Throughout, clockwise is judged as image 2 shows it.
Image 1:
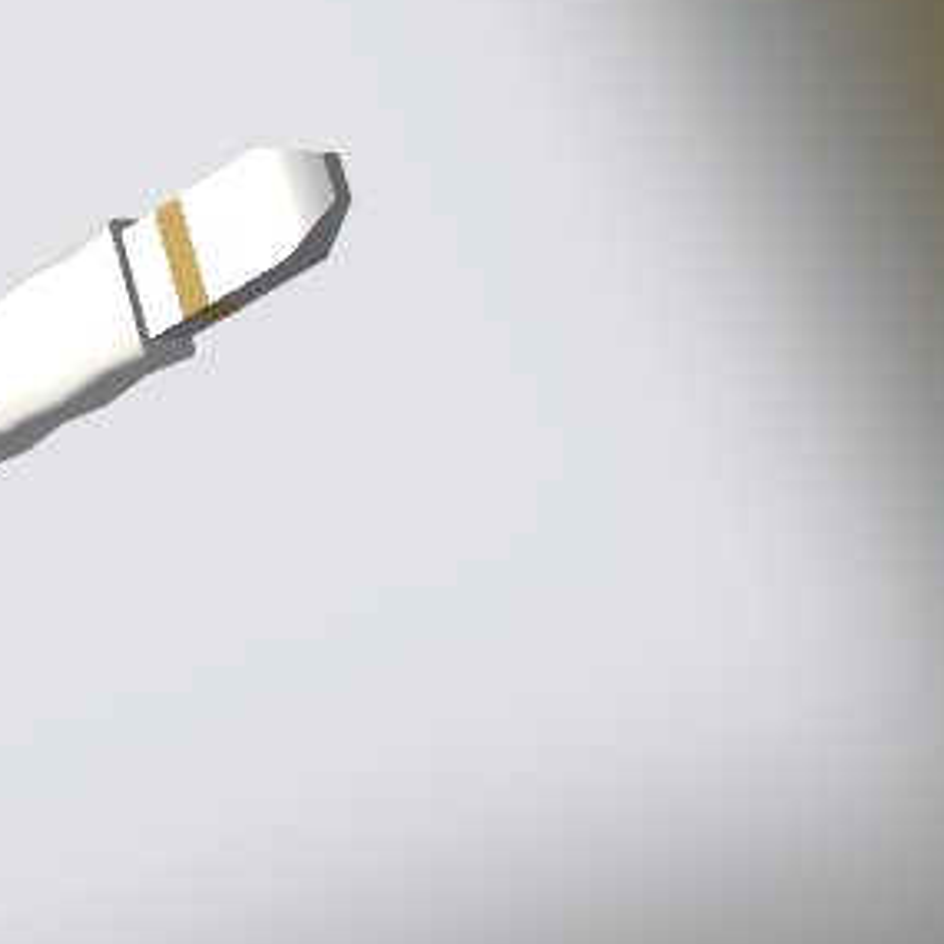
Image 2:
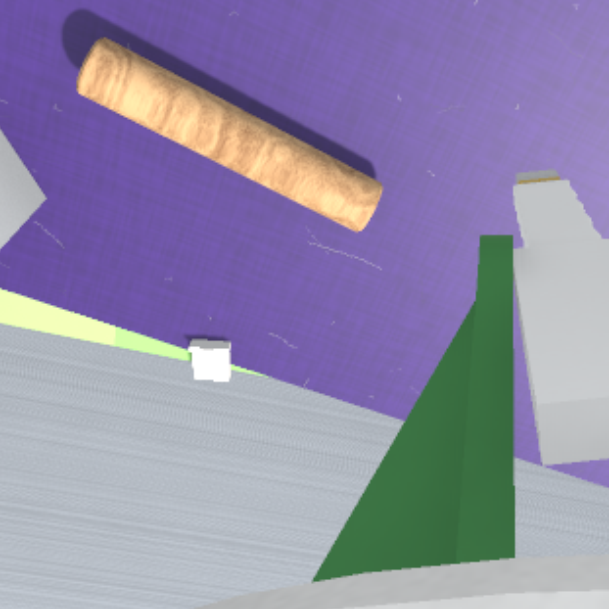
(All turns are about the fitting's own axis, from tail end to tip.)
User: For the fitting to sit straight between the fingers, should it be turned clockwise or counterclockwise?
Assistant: clockwise
